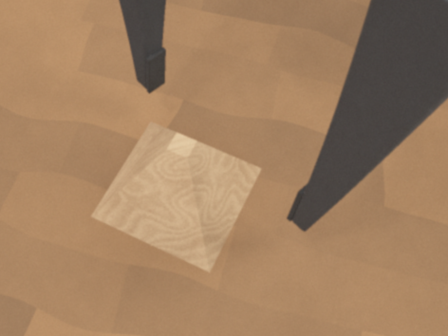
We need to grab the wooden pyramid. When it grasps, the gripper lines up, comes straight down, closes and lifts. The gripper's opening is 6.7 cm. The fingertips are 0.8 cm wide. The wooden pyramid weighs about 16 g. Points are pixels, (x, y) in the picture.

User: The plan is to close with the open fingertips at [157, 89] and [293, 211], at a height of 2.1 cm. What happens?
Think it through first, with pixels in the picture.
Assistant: Way in: clear.
The fingers overlap it by 0.3 cm from their tips.
They meet a corner or a slope.
That's too steep for friction to hold.
Answer: It slips out of the fingers as they lift.
